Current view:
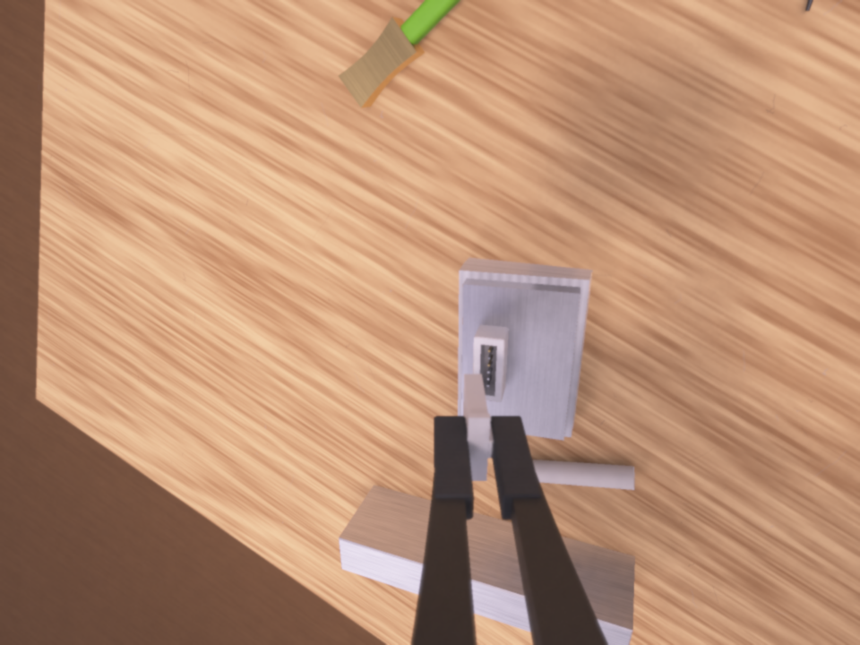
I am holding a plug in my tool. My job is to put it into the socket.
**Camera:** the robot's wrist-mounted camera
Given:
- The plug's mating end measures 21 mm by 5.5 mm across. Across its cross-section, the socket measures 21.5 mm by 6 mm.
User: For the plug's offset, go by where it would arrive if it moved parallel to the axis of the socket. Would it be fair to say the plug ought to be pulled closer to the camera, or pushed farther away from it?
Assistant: pushed
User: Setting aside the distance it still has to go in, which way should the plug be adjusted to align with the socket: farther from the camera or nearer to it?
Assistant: Farther
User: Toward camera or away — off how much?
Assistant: 2.9 mm toward the camera.
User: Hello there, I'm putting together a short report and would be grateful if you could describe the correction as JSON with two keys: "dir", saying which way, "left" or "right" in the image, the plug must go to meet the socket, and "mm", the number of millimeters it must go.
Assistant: {"dir": "right", "mm": 1.9}
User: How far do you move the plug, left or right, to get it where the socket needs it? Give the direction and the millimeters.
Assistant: 1.9 mm right
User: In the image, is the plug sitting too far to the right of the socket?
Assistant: No
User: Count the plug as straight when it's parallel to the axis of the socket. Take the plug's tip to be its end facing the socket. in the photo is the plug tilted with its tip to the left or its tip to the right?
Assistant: left
